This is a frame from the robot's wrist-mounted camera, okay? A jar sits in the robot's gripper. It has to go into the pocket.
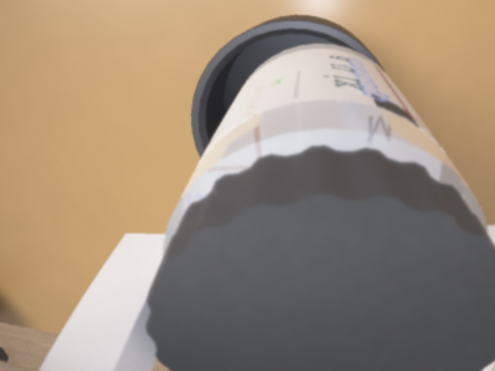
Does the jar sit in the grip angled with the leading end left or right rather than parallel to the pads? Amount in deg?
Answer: 1° left
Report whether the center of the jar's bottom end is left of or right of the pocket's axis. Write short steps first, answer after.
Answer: Leading end at (318, 127), pocket at (293, 126)
Gap along the axis ≈ 1.1 mm
Pushed straight in, it lands at (318, 126)
Its miss has a component of 25.7 px right
Scale that way ≈ 3.06 px/mm
Offset = 25.7 / 3.06 = 8.4 mm
So: Right
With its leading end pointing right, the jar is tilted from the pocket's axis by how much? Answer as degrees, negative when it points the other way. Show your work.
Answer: Leading end at (318, 127)
50 mm back along its center line: (323, 212)
If it were straight, that would be at (320, 205)
The difference has a component of 4.3 px right
At about 4.74 px/mm, that's 4.3 / 4.74 = 0.9 mm
Its rear end leans asin(0.9 / 50) = 1° that way, so its leading end points left
So: -1
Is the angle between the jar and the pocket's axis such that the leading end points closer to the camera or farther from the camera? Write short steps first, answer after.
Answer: If it were straight, the jar would be seen about 19° from end-on
It's seen about 21° from end-on
Its rear end leans 21 - 19 = 2° farther from the camera, so its leading end points closer to the camera
So: Closer
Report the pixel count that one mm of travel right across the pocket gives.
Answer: 3.1
